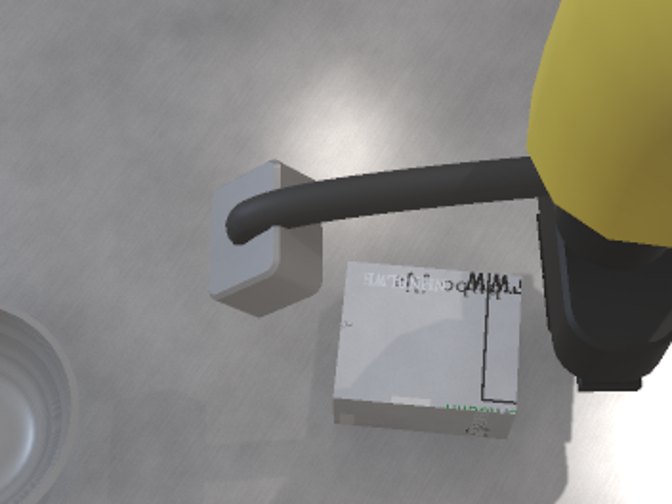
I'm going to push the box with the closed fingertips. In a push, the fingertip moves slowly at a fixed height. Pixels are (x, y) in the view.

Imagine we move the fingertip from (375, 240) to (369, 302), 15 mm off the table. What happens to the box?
It slides, and turns counterclockwise by about 15° (seen from above).
